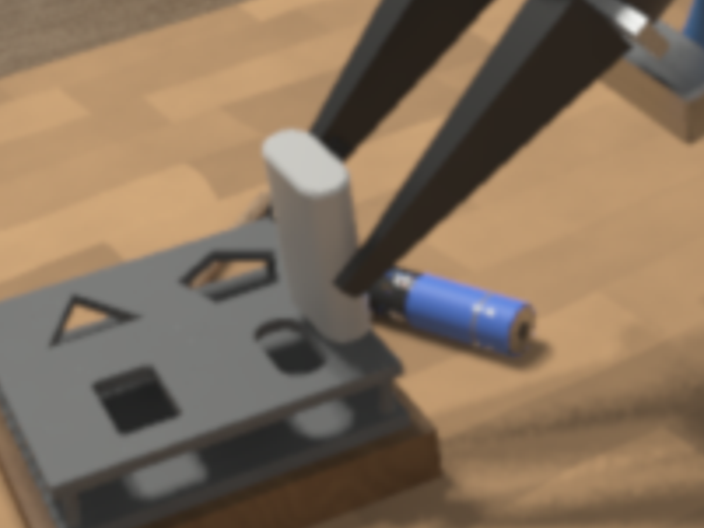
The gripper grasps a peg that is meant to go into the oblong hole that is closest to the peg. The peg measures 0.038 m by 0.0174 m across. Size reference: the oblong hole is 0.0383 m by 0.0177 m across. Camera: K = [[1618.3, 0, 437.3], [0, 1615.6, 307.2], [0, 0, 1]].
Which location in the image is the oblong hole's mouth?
x=289, y=346

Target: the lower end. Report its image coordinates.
x=329, y=310

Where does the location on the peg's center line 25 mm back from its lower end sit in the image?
x=320, y=255

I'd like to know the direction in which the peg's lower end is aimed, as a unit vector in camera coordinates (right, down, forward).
[0.07, 0.72, 0.69]

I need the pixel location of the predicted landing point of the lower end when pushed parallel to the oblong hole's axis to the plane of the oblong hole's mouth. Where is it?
x=331, y=325

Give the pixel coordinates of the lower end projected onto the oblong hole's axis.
x=287, y=330

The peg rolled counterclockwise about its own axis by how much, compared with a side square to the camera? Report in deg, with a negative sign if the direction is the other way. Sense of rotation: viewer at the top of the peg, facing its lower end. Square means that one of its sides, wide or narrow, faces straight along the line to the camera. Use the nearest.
+25

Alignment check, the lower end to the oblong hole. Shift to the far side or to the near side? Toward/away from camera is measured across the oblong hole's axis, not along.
Near side

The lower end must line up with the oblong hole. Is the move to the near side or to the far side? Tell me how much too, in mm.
8.9 mm to the near side

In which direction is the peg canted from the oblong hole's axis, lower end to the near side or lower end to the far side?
Far side

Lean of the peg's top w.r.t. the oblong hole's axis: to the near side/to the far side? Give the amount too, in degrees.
11° to the near side

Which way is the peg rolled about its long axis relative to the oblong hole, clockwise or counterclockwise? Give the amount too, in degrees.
7° counterclockwise
